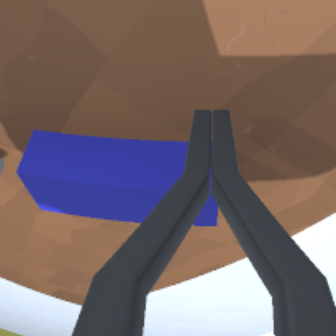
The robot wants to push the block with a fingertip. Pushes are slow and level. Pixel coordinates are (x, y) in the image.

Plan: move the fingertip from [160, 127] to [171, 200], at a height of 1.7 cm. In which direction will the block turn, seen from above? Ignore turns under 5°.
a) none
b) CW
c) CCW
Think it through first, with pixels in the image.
In the image, it goes mostly down.
The center of mass is at [122, 181]. Projected to the push's height, it's at [119, 195].
The push's line passes right of the center of mass.
Pushing down, right of the center of mass, turns it clockwise.
Answer: b
